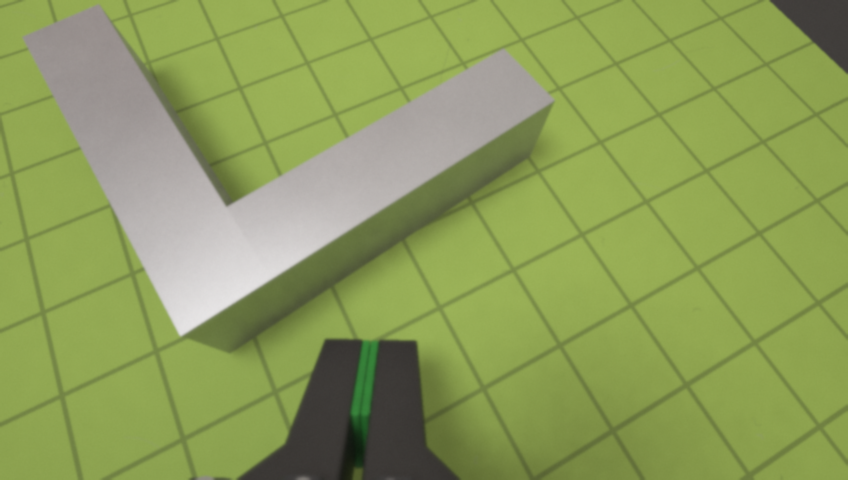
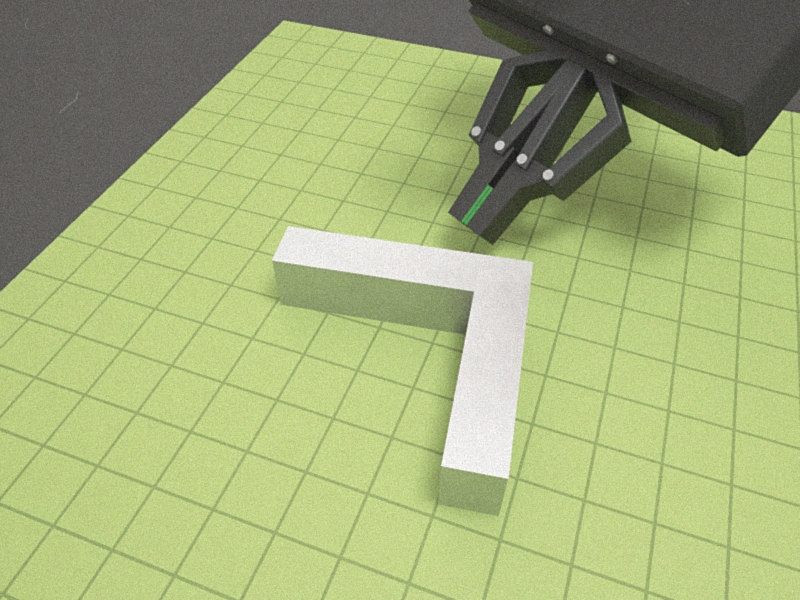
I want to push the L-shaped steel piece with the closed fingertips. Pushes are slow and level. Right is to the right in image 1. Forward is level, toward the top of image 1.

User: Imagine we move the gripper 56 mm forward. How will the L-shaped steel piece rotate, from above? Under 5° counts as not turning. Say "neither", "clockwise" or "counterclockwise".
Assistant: counterclockwise

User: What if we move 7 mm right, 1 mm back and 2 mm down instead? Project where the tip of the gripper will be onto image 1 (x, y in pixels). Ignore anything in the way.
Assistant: [400, 369]

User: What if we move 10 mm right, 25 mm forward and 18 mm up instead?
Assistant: [414, 241]
